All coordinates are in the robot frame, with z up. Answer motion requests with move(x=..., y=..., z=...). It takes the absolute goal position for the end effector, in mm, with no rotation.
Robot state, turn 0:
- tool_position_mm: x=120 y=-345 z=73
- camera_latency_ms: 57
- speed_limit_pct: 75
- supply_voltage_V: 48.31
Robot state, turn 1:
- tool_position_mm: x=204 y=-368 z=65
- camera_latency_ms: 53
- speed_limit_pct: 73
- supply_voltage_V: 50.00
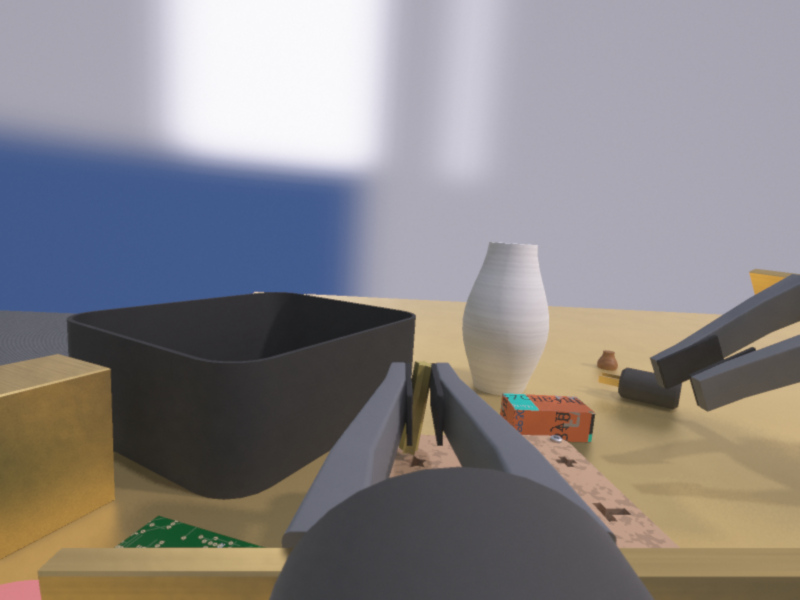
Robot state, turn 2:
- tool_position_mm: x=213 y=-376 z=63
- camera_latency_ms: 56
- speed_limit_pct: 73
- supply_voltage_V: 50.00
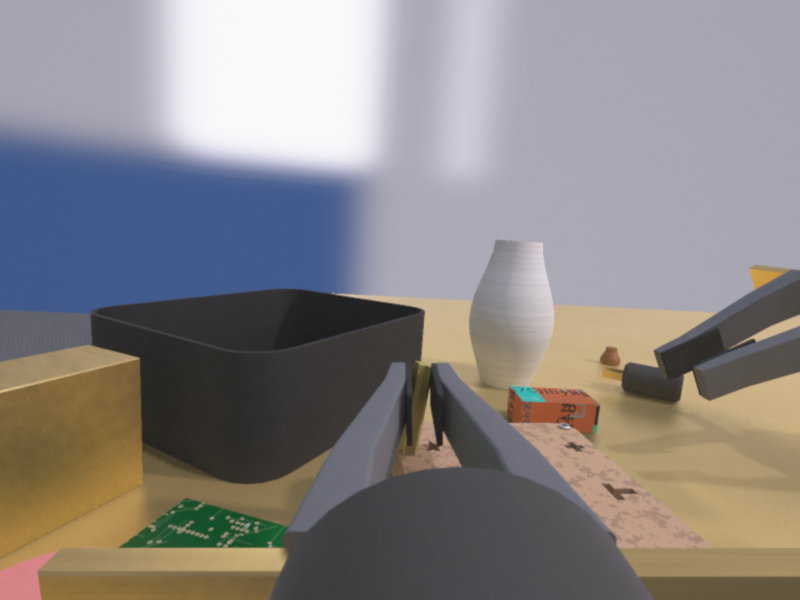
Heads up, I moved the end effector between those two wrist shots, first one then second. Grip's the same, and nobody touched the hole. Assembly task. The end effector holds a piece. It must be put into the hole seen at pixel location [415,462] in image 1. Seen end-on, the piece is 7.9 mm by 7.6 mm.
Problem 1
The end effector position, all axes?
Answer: x=213 y=-376 z=63

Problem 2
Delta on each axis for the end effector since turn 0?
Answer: x=93 y=-31 z=-10
